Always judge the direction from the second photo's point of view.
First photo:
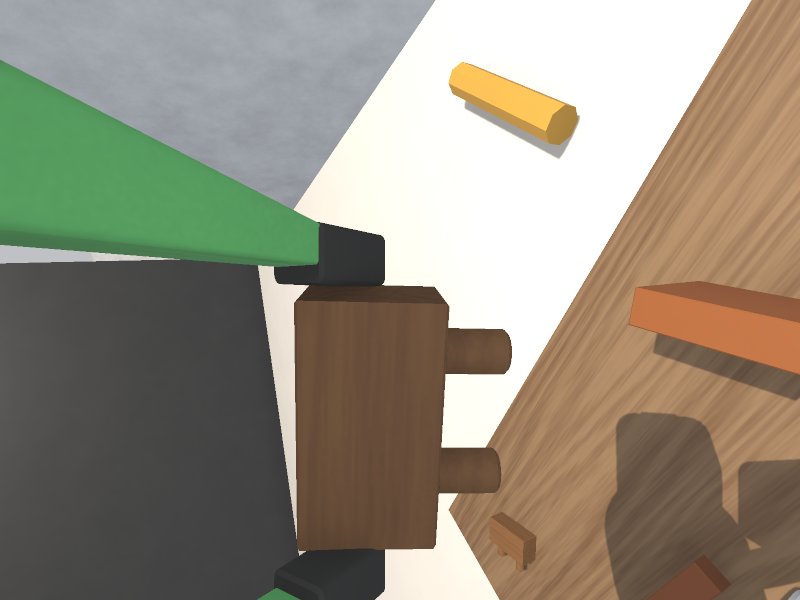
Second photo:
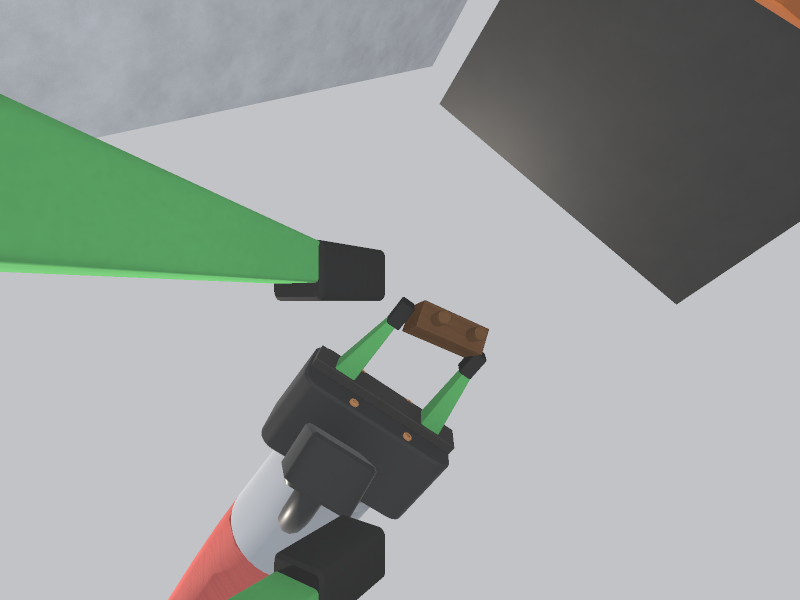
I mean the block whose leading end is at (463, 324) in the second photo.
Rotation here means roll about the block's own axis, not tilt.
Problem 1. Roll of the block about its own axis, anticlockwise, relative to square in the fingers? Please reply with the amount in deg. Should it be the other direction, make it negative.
12
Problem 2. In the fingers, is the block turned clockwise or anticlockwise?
Anticlockwise
